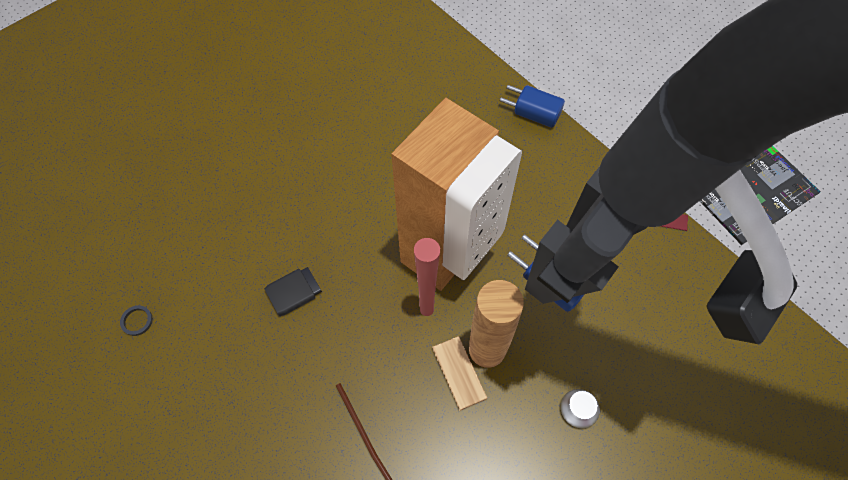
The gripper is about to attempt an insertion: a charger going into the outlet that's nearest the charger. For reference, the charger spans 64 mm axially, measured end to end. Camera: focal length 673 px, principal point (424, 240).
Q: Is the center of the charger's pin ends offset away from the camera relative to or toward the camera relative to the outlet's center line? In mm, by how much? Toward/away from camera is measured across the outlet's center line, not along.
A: Can't tell exactly from this view: probably between 9 mm toward and 7 mm away. A closer look or another angle would help.

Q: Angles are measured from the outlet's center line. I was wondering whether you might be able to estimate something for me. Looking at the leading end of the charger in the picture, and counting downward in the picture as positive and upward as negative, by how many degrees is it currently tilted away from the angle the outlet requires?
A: -4.4°

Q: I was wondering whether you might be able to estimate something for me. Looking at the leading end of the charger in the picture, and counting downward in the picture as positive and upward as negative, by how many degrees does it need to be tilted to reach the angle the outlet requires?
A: +4.4°

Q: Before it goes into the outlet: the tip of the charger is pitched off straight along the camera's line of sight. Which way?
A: Toward the lens

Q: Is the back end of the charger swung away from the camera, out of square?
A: Yes

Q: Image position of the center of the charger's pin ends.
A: (515, 244)

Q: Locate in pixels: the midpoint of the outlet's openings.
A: (487, 224)

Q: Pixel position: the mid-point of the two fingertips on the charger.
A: (550, 274)

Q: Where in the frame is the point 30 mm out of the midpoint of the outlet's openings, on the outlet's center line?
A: (518, 245)

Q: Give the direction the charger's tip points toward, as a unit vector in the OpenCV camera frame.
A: [-0.77, -0.62, 0.15]

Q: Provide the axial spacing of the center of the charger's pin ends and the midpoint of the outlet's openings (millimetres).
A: 28 mm

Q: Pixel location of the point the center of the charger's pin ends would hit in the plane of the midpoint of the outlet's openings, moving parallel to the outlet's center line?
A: (487, 225)
